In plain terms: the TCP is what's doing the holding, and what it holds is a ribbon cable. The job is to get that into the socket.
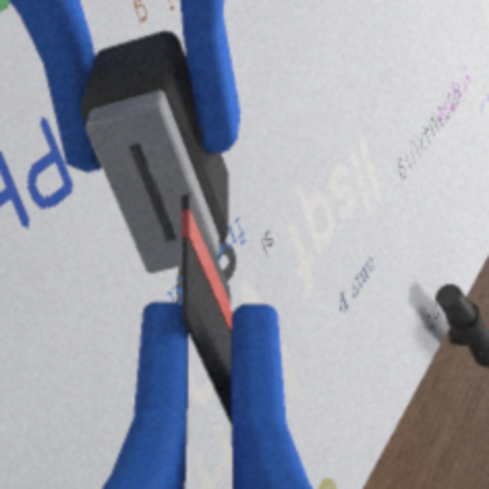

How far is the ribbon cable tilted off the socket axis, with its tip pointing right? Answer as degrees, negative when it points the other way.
-2

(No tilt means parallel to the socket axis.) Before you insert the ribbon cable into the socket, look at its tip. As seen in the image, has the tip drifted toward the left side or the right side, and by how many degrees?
The left side, 2 degrees

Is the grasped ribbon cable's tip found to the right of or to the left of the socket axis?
right

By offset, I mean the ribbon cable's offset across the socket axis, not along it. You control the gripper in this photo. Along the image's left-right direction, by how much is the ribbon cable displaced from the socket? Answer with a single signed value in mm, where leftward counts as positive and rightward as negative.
-8 mm

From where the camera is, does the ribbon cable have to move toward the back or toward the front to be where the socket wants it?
front

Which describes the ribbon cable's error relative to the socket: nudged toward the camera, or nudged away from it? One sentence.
It's nudged away from the camera.

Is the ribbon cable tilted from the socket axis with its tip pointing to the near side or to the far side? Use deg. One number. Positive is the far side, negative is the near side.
1

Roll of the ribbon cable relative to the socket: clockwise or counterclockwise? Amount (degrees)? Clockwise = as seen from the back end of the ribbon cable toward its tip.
counterclockwise, 2°

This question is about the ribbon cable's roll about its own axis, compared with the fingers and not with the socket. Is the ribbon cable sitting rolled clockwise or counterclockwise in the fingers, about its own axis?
counterclockwise
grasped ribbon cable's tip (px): (206, 242)
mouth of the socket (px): (153, 194)
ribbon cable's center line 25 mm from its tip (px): (209, 367)
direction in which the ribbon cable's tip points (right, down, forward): [0.07, -0.44, 0.89]
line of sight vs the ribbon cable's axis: 34°
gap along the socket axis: 9 mm
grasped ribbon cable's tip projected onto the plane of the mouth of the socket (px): (207, 208)
